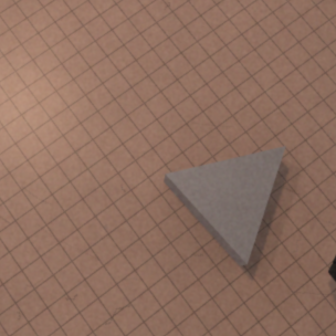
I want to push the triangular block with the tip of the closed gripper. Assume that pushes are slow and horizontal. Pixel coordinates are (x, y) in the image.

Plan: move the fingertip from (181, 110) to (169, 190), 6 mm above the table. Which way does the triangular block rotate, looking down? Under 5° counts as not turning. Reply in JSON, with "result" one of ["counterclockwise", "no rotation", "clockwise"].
{"result": "counterclockwise"}
